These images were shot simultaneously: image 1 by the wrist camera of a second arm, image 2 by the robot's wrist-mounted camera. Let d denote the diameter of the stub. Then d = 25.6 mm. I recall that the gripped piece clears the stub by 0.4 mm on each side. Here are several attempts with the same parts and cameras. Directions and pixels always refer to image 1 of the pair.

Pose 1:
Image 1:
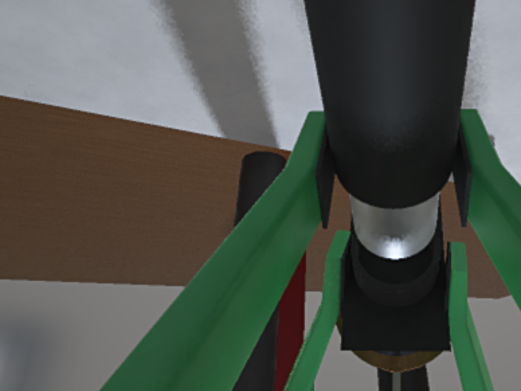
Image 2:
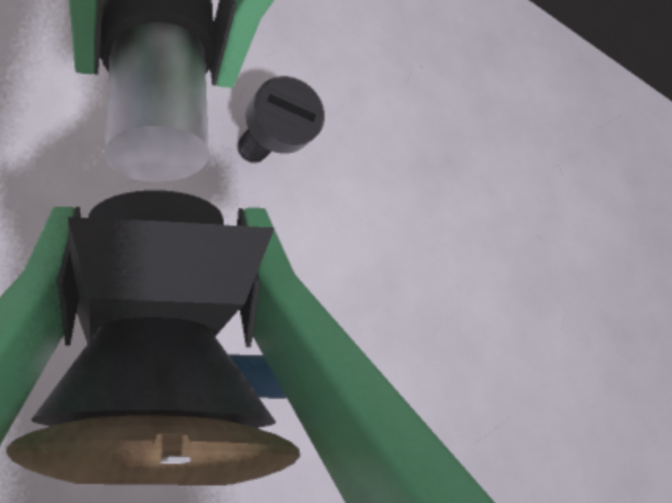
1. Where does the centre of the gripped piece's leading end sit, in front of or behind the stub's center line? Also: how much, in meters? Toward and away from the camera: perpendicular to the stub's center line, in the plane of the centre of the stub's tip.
0.0000 m
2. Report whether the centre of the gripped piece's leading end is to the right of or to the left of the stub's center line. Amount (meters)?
0.0000 m
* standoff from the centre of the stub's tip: 0.0174 m

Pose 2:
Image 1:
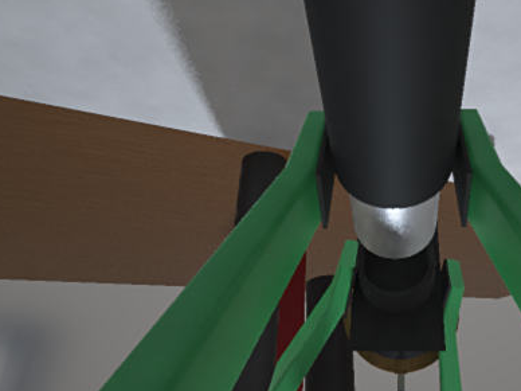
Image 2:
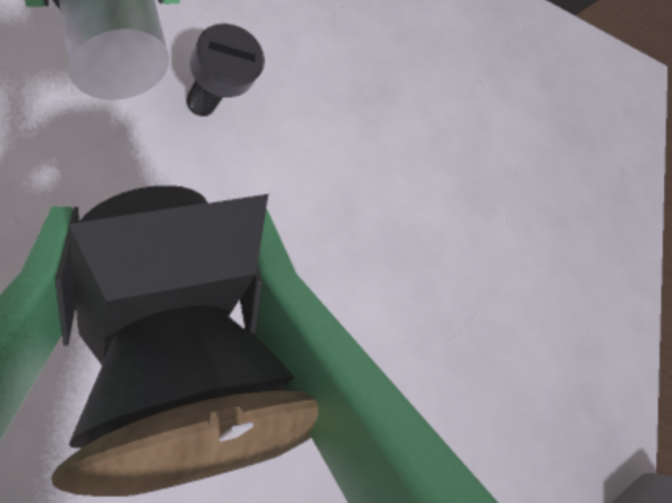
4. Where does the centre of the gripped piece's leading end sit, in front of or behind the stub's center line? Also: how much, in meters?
behind, 0.0065 m
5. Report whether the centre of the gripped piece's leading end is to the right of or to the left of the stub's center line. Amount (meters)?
left, 0.0002 m
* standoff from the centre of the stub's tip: 0.0406 m

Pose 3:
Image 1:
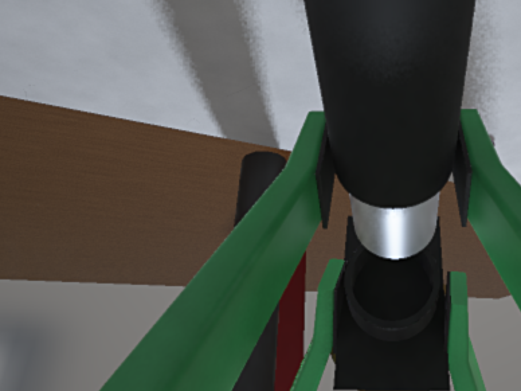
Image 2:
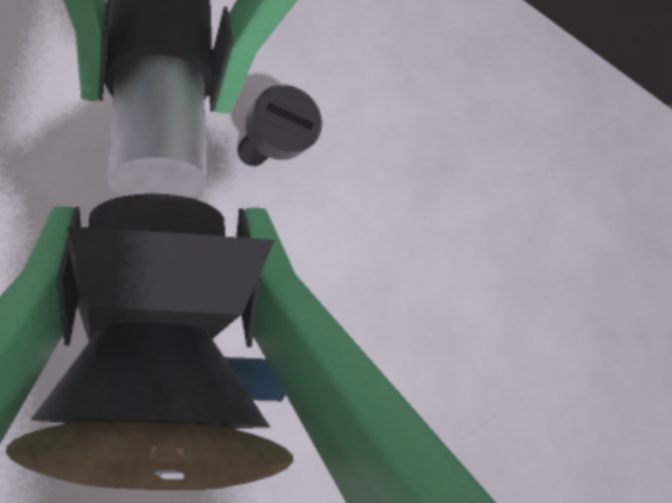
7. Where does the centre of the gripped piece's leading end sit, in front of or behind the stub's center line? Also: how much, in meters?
in front, 0.0115 m
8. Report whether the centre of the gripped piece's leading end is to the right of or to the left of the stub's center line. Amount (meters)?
left, 0.0014 m
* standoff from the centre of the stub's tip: 0.0160 m

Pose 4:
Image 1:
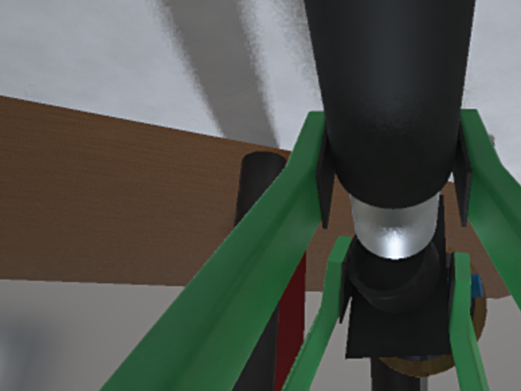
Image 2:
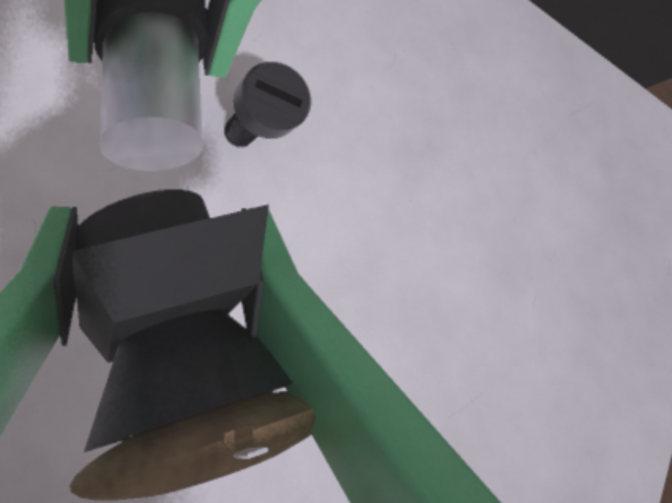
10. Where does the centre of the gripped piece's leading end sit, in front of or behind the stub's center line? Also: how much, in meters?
in front, 0.0007 m
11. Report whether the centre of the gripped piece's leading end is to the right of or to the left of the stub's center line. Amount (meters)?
left, 0.0028 m
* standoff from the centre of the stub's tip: 0.0205 m

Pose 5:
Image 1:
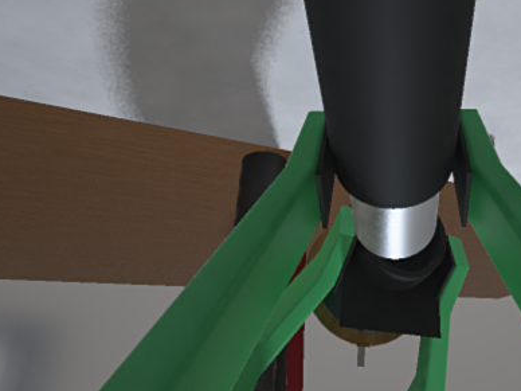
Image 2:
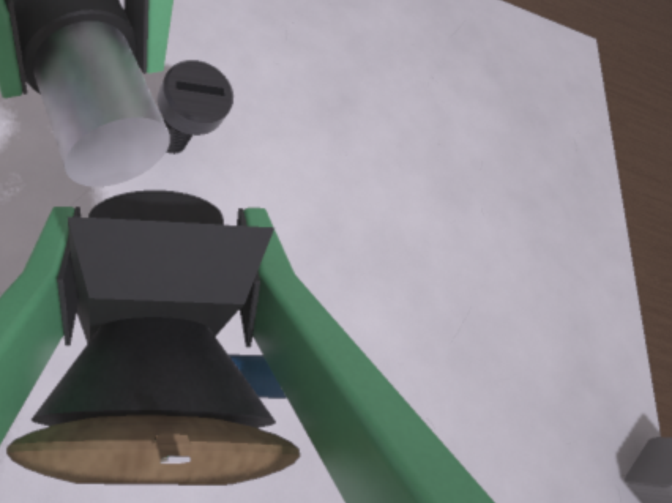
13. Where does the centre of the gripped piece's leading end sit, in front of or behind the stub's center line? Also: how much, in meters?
behind, 0.0046 m
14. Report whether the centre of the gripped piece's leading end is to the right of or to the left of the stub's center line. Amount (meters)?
right, 0.0036 m
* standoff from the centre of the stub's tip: 0.0169 m

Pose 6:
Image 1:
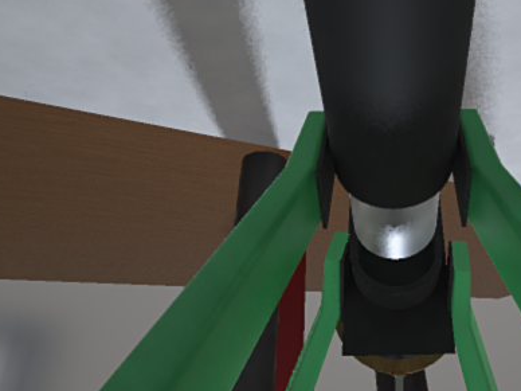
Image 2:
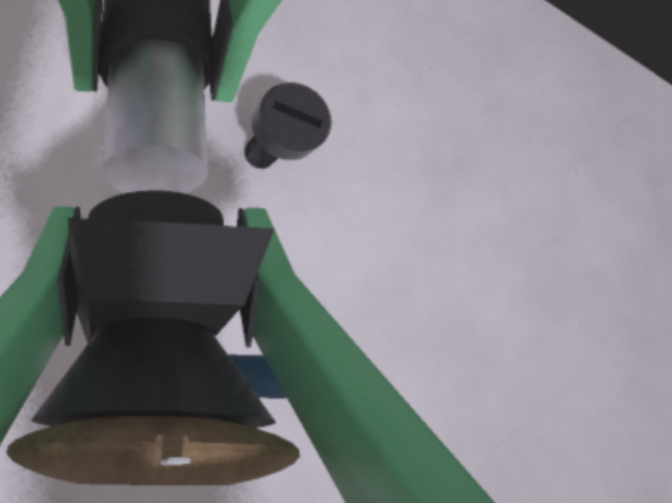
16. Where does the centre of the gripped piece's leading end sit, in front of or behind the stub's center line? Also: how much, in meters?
in front, 0.0022 m
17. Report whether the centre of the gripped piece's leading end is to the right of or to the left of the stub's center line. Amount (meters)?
right, 0.0001 m
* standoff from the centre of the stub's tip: 0.0136 m
